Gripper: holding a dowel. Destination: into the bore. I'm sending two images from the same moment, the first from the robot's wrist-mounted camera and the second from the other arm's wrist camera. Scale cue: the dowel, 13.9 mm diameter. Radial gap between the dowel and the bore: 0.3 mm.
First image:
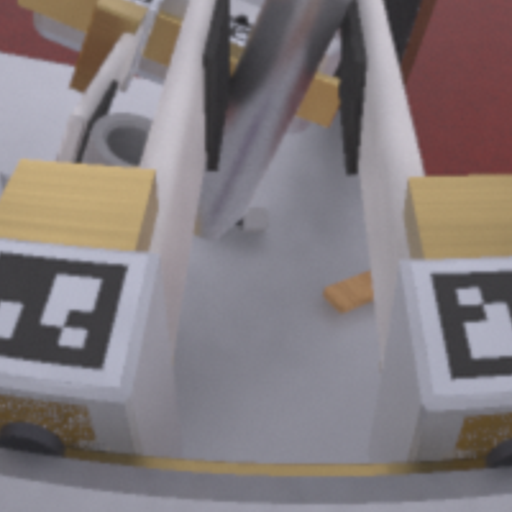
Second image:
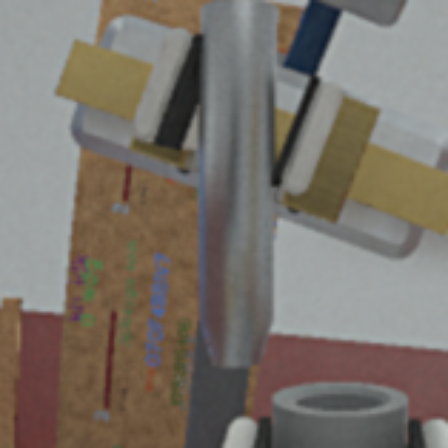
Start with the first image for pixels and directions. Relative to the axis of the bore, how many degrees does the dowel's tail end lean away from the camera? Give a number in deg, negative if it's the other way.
-1
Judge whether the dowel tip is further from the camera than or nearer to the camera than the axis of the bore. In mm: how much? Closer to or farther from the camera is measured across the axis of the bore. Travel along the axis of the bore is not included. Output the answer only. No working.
19.1 mm nearer
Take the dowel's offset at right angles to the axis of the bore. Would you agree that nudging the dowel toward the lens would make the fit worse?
Yes
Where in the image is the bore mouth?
(137, 143)
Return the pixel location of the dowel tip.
(203, 223)
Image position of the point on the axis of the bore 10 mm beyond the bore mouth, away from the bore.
(149, 110)
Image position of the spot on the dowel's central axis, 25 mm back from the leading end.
(244, 137)
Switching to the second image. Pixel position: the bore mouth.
(340, 397)
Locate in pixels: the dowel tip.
(236, 363)
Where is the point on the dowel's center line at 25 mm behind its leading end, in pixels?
(236, 228)
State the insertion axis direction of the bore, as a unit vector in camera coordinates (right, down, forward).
[-0.02, 0.97, 0.22]
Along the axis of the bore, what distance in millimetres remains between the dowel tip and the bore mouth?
1.4 mm
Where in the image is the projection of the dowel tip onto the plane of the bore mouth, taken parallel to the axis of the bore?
(237, 370)
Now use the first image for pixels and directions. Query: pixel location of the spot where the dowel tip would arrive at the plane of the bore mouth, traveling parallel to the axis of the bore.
(201, 228)
